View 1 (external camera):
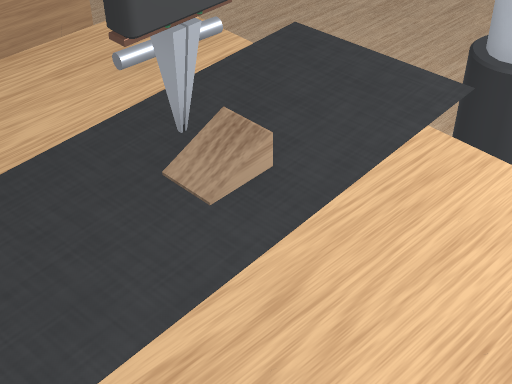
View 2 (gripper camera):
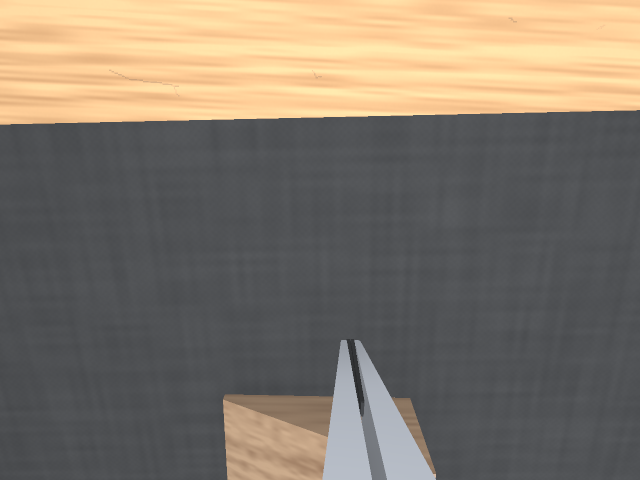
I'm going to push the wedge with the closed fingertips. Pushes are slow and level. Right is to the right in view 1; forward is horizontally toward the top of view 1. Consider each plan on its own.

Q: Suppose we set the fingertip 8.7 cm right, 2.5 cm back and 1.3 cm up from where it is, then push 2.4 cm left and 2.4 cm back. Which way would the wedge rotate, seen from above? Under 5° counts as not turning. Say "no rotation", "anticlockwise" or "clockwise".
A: clockwise

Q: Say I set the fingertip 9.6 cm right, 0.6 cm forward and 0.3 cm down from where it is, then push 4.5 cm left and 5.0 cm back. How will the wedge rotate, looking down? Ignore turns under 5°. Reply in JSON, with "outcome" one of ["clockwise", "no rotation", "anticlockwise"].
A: {"outcome": "clockwise"}

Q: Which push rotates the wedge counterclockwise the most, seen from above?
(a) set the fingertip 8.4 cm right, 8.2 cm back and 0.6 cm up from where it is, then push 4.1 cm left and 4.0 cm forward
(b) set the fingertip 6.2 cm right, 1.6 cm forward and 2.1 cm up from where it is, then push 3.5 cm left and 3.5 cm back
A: (b)

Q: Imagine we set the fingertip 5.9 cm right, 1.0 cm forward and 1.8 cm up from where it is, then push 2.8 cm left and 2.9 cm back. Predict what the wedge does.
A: It slides, and turns counterclockwise by about 20° (seen from above).

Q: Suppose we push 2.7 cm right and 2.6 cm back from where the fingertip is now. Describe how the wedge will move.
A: It slides along with almost no turn.

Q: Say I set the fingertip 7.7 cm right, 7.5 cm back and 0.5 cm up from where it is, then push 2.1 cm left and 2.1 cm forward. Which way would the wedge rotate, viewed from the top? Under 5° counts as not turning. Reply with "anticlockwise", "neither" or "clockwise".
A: neither

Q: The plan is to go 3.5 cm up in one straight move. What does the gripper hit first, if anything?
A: Nothing

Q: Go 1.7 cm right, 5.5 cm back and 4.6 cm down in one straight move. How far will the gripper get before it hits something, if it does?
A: About 1.5 cm

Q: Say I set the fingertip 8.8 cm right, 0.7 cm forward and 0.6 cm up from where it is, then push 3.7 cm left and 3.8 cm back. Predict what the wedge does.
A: It slides along with almost no turn.

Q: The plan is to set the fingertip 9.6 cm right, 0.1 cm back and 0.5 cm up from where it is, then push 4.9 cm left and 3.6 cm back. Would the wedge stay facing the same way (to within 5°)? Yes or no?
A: Yes
